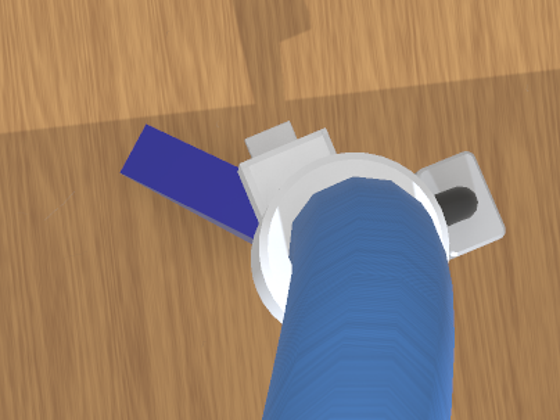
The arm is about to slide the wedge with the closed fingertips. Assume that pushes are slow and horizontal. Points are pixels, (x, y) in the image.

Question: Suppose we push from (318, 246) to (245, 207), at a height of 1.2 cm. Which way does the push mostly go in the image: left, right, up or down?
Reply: left

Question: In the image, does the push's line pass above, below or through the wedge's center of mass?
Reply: Through it

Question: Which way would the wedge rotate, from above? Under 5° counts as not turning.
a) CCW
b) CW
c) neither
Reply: c
